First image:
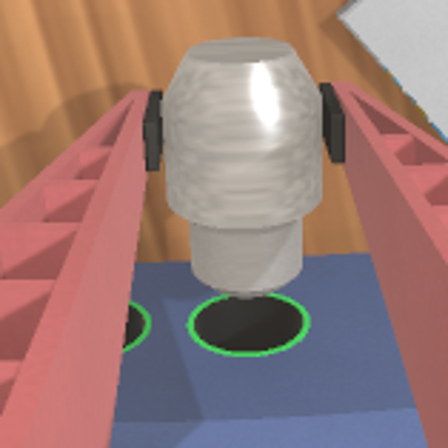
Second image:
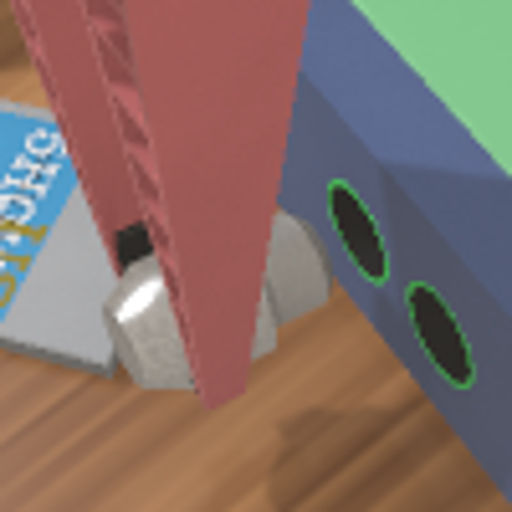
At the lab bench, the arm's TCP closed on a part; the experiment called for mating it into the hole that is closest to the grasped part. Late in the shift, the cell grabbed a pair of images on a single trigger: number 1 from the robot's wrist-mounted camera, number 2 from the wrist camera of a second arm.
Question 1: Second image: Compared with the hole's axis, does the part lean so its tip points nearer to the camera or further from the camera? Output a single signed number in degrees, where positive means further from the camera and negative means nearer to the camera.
0

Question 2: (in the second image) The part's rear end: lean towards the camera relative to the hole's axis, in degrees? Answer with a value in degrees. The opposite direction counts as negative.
0
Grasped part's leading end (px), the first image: [247, 278]
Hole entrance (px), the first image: [248, 322]
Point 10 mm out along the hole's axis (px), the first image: [246, 266]
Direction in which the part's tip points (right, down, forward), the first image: [0.04, 0.96, 0.26]
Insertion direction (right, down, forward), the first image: [0.04, 0.96, 0.26]
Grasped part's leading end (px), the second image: [315, 251]
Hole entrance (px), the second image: [357, 232]
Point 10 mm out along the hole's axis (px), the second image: [305, 257]
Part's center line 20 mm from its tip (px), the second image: [209, 304]
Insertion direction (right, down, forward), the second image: [0.86, -0.45, 0.24]
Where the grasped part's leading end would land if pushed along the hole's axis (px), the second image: [357, 231]
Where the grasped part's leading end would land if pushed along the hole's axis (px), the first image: [249, 322]
